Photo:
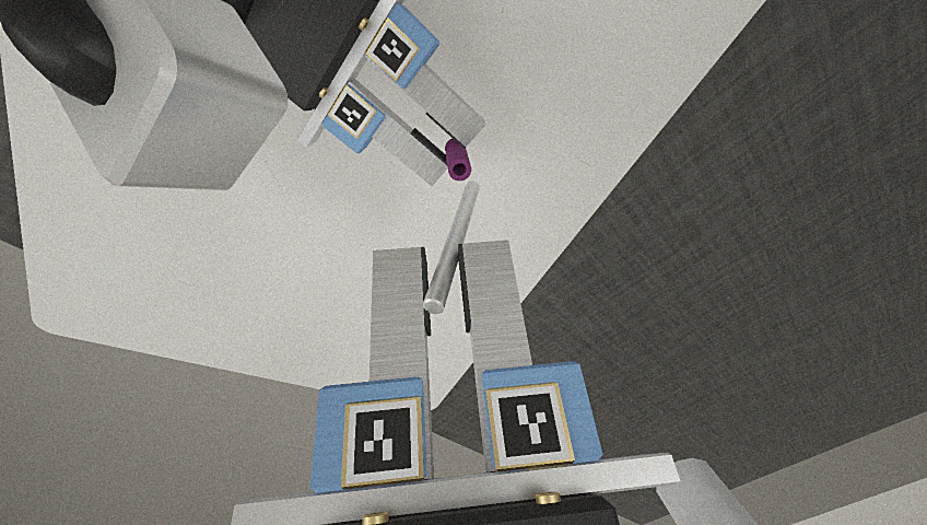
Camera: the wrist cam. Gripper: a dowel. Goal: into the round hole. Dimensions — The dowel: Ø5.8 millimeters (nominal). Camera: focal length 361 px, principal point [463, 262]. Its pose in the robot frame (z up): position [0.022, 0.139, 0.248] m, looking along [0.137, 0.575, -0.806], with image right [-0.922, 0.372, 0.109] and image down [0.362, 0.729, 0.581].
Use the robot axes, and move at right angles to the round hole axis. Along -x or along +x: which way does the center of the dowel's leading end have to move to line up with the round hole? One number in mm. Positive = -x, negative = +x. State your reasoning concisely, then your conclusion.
Move right ≈ -3.7 mm, along [-0.99, 0.16, 0.02]
Move farther from the camera ≈ 2.3 mm, along [0.16, 0.99, -0.03]
x: -3.7 × -0.99 + 2.3 × 0.16 = 4.0 mm
Answer: -4.0

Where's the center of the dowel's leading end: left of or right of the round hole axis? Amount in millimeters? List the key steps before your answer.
Tip at [472, 186], round hole at [459, 170]
Gap along the axis ≈ 24.0 mm
Pushed straight in, it lands at [466, 163]
Its miss has a component of 8.1 px right
Scale that way ≈ 2.19 px/mm
Offset = 8.1 / 2.19 = 3.7 mm
Answer: Right, 3.7 mm

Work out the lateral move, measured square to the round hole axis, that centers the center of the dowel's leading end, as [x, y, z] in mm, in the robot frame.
[4.0, 1.7, -0.1]

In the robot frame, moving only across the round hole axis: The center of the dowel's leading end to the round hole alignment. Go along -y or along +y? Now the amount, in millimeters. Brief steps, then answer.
Move right ≈ -3.7 mm, along [-0.99, 0.16, 0.02]
Move farther from the camera ≈ 2.3 mm, along [0.16, 0.99, -0.03]
y: -3.7 × 0.16 + 2.3 × 0.99 = 1.7 mm
Answer: +y, 1.7 mm

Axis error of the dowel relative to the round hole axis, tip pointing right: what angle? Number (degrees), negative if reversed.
16

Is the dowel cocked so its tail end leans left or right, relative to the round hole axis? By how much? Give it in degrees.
Left, 16°

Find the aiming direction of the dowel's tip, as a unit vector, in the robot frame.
[-0.29, 0.04, -0.96]

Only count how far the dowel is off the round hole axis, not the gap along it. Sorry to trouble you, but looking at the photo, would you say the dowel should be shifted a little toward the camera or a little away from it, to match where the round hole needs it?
away

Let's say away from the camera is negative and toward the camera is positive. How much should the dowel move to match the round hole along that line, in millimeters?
-2.3 mm

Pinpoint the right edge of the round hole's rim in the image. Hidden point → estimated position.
[466, 168]

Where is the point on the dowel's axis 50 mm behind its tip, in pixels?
[446, 267]

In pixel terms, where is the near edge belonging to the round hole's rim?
[458, 164]

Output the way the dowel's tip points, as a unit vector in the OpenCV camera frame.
[0.18, -0.64, 0.75]
